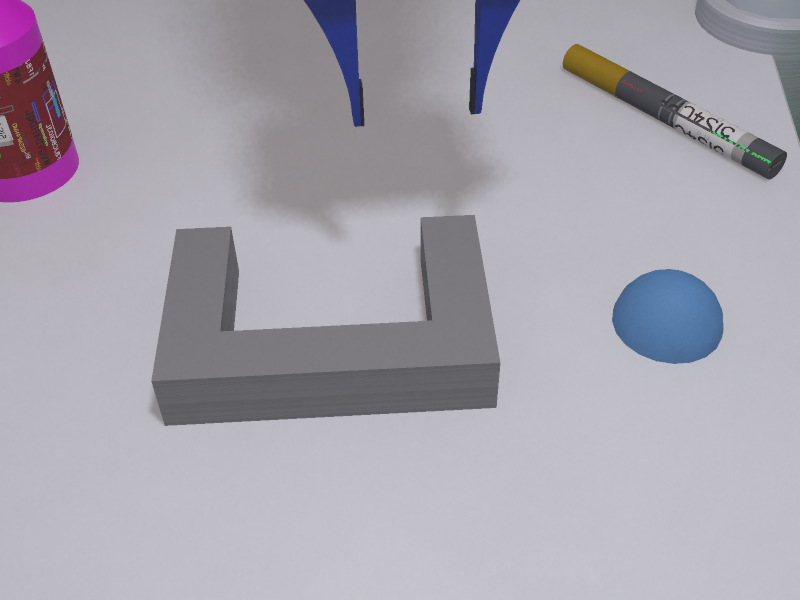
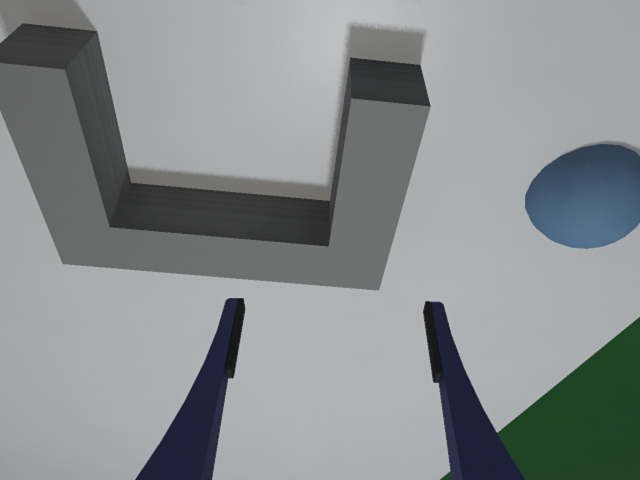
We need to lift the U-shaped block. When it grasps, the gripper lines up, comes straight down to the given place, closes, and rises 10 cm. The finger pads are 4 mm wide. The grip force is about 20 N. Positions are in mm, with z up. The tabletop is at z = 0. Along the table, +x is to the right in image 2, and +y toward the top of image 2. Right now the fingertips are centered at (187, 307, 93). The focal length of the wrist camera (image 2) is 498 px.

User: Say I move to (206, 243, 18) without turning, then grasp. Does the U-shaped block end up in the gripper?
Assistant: No.
